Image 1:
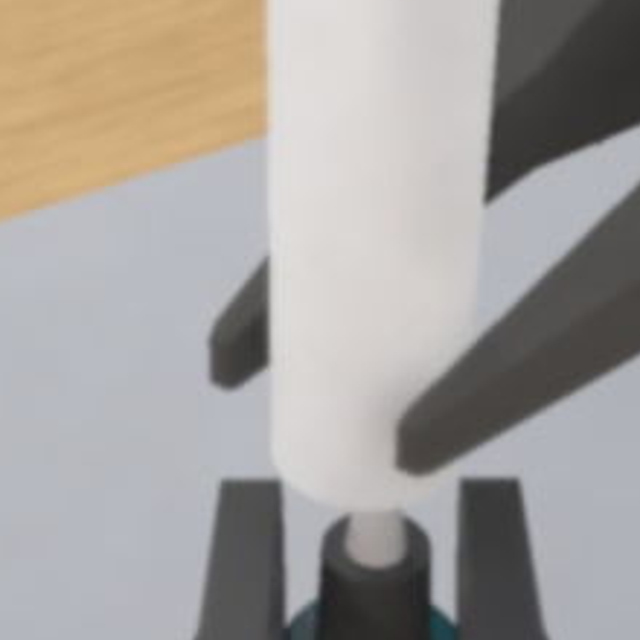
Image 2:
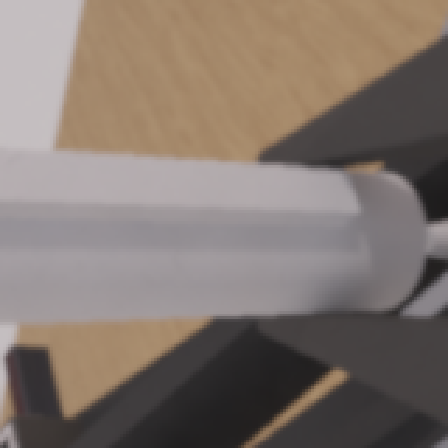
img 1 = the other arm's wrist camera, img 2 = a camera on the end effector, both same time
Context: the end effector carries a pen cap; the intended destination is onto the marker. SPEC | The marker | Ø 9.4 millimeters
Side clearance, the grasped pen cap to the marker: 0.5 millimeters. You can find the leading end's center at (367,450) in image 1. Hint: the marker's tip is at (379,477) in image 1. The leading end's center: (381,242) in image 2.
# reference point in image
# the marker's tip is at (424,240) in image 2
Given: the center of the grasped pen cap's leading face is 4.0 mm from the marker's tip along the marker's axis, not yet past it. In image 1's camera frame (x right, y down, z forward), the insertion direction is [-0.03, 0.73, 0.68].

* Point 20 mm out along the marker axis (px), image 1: (388,250)
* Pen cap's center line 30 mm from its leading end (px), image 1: (380,74)
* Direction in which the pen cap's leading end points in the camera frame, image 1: [-0.03, 0.73, 0.68]
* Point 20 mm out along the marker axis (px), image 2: (259,237)
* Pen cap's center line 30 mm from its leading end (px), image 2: (106,238)
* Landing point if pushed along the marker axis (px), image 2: (411,242)
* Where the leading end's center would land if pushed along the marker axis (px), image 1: (366,492)

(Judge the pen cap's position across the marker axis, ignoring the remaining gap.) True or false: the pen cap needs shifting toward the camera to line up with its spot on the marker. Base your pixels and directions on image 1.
False

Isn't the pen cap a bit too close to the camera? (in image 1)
Yes

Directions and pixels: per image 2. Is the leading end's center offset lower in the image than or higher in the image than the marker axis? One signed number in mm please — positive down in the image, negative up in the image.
0.3
